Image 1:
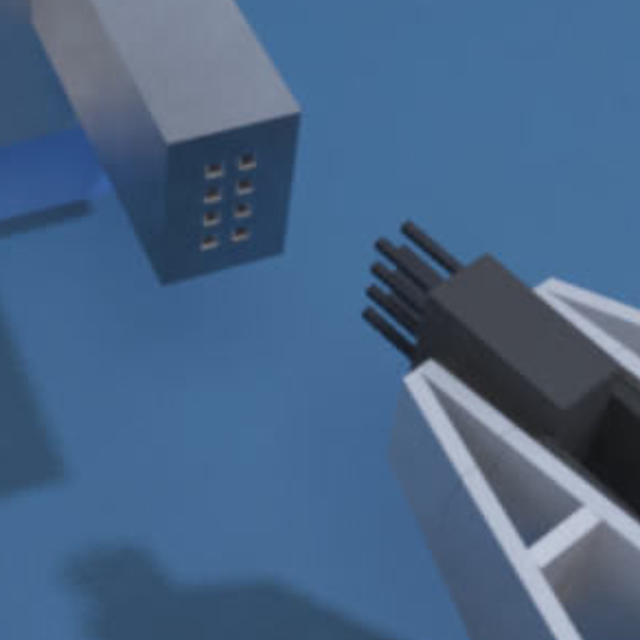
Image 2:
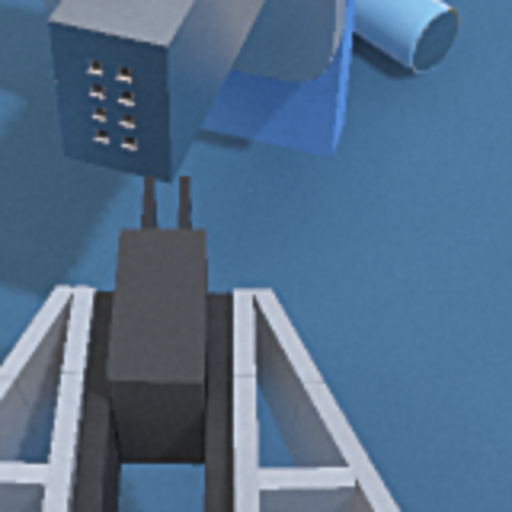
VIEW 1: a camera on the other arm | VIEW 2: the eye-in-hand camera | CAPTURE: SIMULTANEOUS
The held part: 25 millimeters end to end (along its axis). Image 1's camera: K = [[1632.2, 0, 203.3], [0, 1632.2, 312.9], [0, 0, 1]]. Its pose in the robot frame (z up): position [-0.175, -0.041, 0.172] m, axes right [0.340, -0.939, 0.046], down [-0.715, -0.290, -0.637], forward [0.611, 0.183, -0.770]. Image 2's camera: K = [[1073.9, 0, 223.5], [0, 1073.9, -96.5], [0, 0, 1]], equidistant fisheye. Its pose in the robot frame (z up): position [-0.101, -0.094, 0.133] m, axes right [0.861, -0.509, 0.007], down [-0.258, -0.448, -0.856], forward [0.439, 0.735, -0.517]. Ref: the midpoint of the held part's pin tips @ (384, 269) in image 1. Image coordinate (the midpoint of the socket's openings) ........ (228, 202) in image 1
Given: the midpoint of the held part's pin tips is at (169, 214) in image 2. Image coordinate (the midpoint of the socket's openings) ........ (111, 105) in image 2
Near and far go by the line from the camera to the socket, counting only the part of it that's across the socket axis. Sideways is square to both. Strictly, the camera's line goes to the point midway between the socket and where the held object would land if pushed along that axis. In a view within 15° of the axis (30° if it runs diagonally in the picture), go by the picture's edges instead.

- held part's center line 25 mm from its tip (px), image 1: (571, 432)
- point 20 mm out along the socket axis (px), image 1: (308, 348)
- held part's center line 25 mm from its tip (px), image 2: (159, 421)
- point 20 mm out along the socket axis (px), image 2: (36, 228)
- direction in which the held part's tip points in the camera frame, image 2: [0.00, -0.52, 0.85]
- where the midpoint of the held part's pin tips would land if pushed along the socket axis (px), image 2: (208, 134)
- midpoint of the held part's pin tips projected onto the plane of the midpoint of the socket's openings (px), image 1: (331, 182)
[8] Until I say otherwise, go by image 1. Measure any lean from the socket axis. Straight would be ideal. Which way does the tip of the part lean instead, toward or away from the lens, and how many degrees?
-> Toward the lens, 8°
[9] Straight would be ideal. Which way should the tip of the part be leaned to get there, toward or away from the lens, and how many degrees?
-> Away from the lens, 8°
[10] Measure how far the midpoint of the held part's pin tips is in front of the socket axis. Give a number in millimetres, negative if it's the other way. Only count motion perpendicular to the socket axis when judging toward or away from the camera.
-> -5.7
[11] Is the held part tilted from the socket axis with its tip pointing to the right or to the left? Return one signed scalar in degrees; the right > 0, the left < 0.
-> -16
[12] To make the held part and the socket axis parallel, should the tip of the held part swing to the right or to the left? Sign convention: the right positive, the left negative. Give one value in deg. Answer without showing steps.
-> 16
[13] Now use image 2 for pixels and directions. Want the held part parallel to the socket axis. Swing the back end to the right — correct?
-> no
